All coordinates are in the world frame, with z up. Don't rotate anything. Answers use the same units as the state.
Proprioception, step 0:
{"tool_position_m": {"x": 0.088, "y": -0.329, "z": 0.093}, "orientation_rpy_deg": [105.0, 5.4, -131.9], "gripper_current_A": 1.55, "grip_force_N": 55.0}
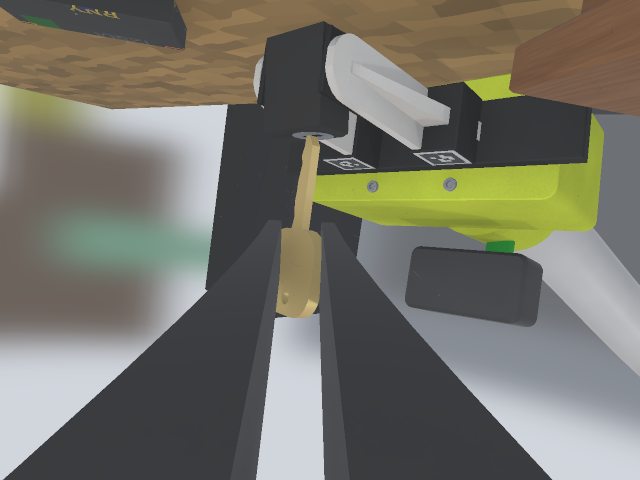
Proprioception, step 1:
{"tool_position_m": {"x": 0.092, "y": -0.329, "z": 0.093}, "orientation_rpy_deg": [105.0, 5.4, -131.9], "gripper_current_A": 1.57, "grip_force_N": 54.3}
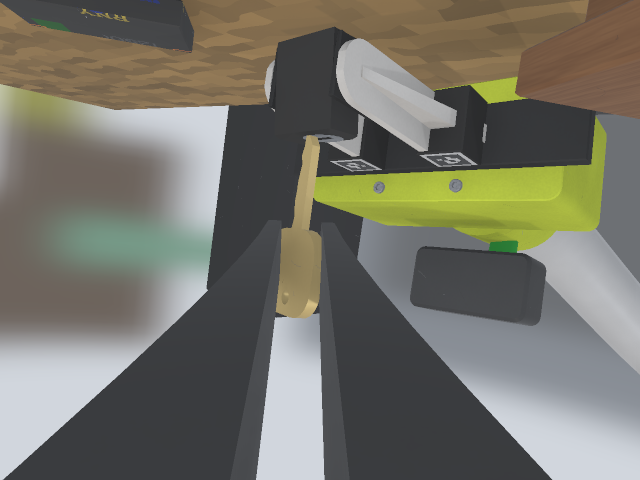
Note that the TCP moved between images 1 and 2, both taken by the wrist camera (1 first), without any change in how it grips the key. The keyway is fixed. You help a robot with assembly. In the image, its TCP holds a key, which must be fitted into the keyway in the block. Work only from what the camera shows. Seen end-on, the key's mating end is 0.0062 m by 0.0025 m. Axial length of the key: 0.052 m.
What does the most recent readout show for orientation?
[105.0, 5.4, -131.9]

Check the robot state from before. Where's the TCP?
{"x": 0.092, "y": -0.329, "z": 0.093}
